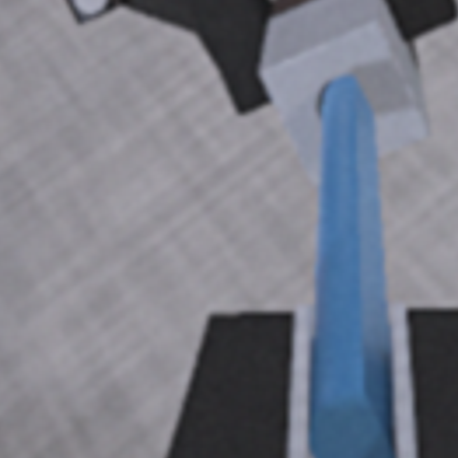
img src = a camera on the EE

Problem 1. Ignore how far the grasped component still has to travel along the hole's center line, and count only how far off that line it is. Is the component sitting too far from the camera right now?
No
